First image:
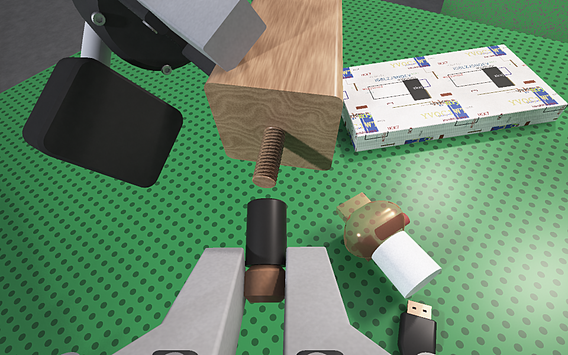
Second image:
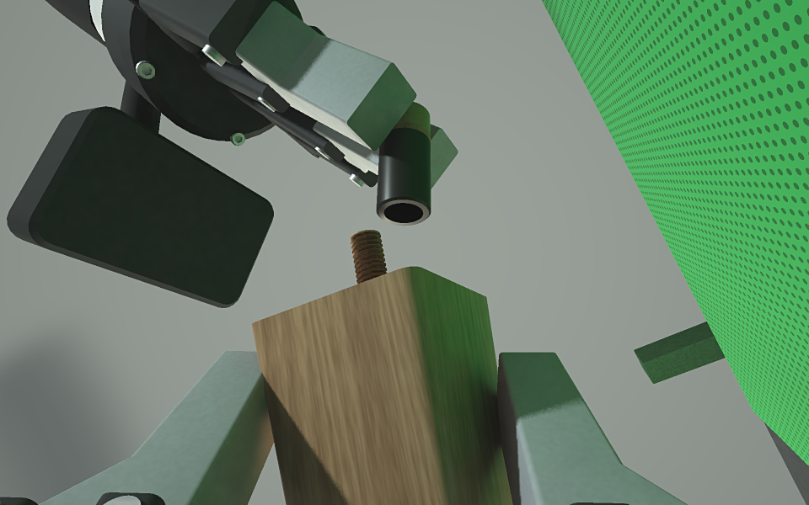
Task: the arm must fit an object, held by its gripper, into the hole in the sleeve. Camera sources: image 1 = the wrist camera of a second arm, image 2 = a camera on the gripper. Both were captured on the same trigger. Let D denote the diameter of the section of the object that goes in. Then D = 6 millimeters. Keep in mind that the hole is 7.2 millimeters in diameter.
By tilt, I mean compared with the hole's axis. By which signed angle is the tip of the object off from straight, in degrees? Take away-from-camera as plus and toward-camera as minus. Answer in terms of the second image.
-3.9°
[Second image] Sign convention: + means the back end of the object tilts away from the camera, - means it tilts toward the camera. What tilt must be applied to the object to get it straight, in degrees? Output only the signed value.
-3.9
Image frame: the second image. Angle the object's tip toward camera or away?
away
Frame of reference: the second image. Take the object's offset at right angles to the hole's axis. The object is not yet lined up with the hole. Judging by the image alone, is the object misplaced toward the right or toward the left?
Toward the left
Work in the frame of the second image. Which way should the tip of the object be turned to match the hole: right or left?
Right
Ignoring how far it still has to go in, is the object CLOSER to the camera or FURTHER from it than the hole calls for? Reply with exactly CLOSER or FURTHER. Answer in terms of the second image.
FURTHER
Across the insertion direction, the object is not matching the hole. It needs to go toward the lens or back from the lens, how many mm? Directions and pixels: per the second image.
Toward the lens, 4.5 mm.
